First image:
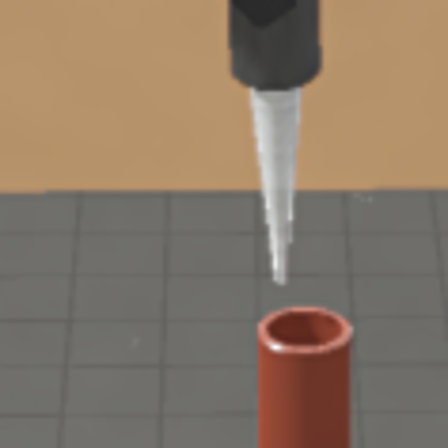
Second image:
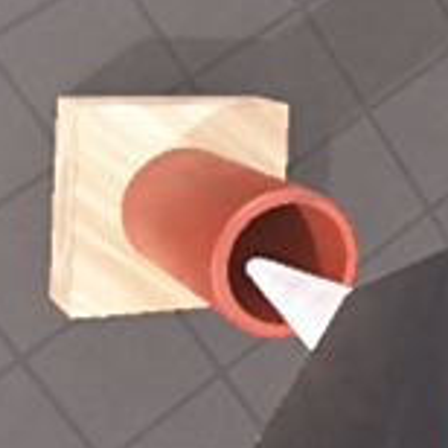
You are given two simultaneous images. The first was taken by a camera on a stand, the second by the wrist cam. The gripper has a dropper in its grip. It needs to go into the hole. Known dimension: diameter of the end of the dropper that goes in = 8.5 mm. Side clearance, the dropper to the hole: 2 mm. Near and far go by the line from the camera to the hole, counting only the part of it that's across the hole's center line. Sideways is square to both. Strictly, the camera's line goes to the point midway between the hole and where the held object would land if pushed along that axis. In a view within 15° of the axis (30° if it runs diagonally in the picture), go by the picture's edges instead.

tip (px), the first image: [281, 280]
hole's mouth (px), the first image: [304, 328]
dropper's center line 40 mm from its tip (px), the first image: [275, 56]
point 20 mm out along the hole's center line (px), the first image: [304, 218]
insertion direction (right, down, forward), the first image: [0.00, 0.92, 0.40]
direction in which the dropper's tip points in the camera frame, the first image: [0.02, 0.91, 0.41]
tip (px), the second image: [256, 267]
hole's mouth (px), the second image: [288, 263]
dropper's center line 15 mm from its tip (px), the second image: [307, 302]
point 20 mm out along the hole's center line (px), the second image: [361, 303]
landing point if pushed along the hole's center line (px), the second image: [236, 255]
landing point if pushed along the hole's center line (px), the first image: [281, 316]
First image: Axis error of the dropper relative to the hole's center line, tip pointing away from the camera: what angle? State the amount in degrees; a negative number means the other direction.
0.6
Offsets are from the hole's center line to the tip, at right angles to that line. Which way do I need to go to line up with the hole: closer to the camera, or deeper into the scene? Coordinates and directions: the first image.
Closer to the camera.
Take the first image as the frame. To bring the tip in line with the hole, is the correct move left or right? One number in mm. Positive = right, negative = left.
3.8
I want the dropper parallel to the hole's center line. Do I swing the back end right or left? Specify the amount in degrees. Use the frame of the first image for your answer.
right, 1.4°
